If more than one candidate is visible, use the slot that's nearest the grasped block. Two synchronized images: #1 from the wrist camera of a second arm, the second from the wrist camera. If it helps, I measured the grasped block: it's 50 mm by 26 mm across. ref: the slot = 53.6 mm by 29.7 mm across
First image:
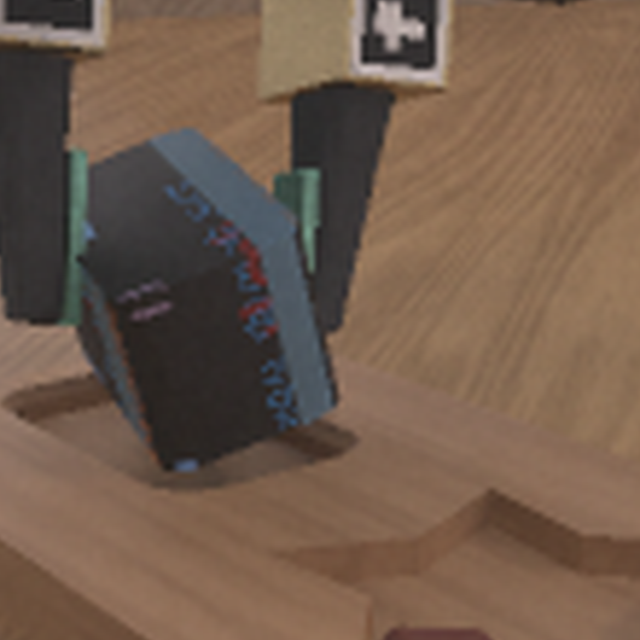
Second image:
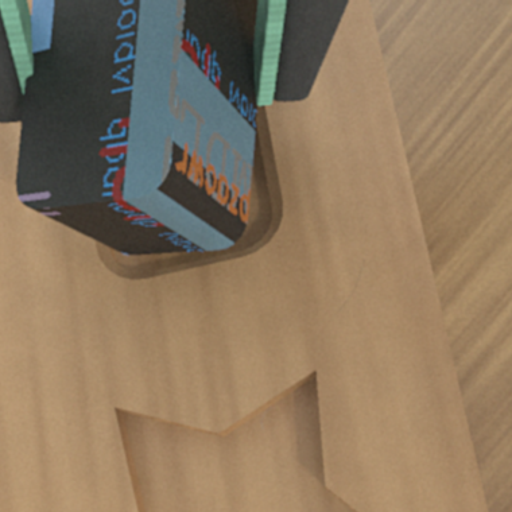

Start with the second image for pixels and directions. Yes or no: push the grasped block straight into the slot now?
No. Swing the grasped block's upper end 16.7° right, pivoting on its lower end. Roll it 15.4° counterclockwise, as seen from its upper end. Move the grasped block 3.3 mm left and 3.7 mm away from the camera. Then slide it straight in.
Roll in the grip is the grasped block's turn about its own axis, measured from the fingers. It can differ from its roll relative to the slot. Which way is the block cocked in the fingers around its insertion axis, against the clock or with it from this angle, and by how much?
With the clock, 9.6°
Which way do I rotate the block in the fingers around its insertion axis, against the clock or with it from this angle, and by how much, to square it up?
Against the clock, 9.6°
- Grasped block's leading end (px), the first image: (202, 372)
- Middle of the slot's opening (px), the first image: (169, 419)
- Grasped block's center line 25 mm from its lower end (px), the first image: (156, 210)
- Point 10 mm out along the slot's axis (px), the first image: (167, 352)
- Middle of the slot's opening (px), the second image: (170, 120)
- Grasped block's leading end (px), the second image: (186, 107)
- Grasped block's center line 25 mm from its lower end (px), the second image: (103, 26)
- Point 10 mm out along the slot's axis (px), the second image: (157, 86)
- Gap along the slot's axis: 7.0 mm
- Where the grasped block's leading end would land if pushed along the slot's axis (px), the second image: (193, 129)
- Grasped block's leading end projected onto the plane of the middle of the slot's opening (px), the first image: (203, 419)
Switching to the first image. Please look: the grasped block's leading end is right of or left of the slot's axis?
Right
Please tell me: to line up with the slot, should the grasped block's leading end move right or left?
Left
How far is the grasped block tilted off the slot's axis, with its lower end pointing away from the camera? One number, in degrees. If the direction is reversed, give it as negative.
10.7
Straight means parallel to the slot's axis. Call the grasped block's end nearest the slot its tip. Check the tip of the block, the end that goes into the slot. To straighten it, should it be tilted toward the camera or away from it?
Toward the camera
